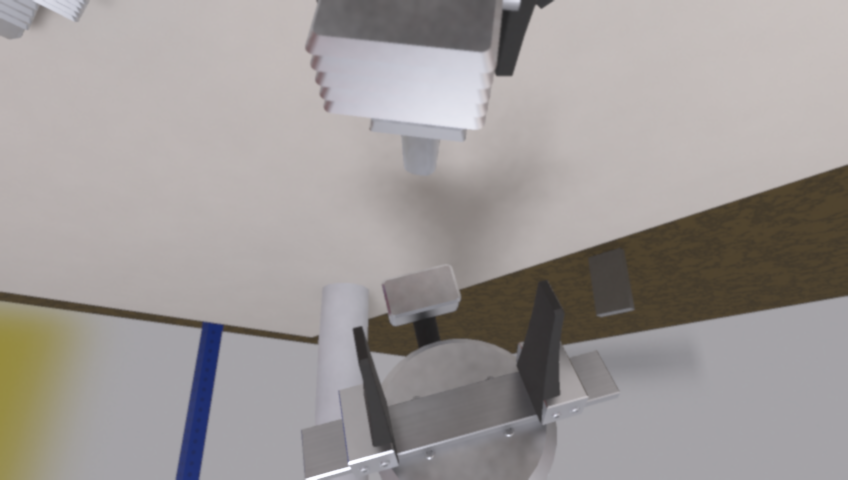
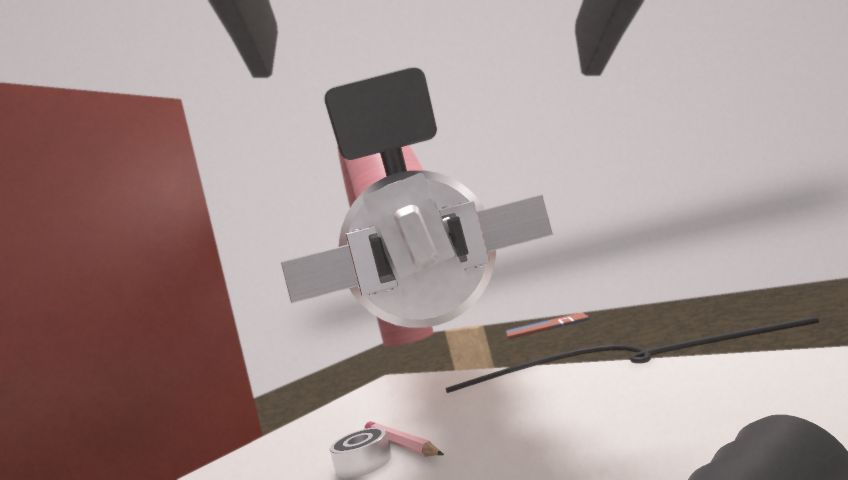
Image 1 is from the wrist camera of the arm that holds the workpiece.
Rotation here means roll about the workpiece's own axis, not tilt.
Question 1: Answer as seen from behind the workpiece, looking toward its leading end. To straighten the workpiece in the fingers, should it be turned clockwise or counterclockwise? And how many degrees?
Counterclockwise, 8 degrees

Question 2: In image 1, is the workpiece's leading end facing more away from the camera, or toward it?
Away

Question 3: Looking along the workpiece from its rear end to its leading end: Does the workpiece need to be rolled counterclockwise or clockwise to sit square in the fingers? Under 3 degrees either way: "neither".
Counterclockwise

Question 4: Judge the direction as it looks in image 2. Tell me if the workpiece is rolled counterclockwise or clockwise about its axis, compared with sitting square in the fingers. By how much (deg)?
Counterclockwise, 8 degrees
